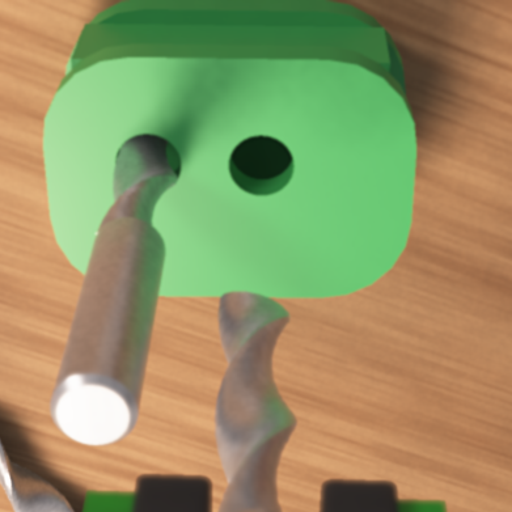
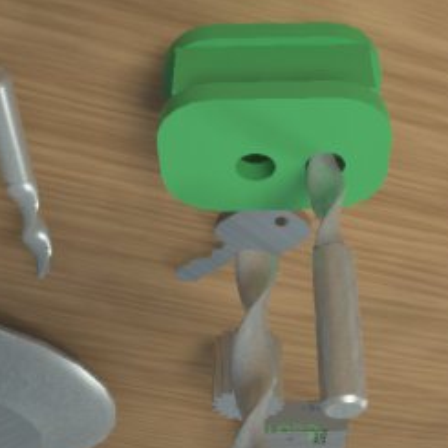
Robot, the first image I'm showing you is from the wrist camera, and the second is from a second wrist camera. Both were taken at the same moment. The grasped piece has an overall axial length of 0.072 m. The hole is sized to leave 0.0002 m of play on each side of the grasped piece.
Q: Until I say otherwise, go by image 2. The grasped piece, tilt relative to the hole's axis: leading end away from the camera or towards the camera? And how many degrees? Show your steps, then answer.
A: If it were straight, the grasped piece would be seen about 54° from end-on
It's seen about 55° from end-on
Its tail end leans 55 - 54 = 1° away from the camera, so its leading end points towards the camera
Final answer: towards, 1°
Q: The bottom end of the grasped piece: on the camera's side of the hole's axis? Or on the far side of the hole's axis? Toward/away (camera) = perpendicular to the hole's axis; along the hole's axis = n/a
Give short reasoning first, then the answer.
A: Image 2: leading end at (257, 256), hole at (255, 167)
Image 1: leading end at (254, 307), hole at (261, 165)
Let g be the gap along the axis, d the offset away from image 2's camera, and s the offset to the right in image 2
s ≈ 0.2 mm
In image 2 it looks 15.8 mm out along the axis: 0.74 g + 0.67 d = 15.8
In image 1 it looks 15.4 mm out along the axis: 0.42 g - 0.91 d + 0.03 s = 15.4
Solving: g = 25.9 mm, d = -5.0 mm
Final answer: camera's side
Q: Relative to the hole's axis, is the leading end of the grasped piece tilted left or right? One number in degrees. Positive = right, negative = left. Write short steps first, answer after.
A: Leading end at (257, 256)
30 mm back along its center line: (253, 411)
If it were straight, that would be at (259, 410)
The difference has a component of 6.2 px left
At about 6.39 px/mm, that's 6.2 / 6.39 = 1.0 mm
Its tail end leans asin(1.0 / 30) = 2° that way, so its leading end points right
Final answer: 2
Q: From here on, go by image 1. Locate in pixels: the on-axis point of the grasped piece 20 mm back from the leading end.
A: (255, 410)
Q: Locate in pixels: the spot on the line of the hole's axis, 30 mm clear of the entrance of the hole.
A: (255, 285)
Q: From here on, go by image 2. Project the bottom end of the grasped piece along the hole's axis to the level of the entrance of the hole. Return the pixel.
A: (256, 149)
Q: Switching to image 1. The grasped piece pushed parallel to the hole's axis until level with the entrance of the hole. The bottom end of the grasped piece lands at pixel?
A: (259, 203)
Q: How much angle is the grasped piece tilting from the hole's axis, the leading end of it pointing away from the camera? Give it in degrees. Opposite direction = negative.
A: 1
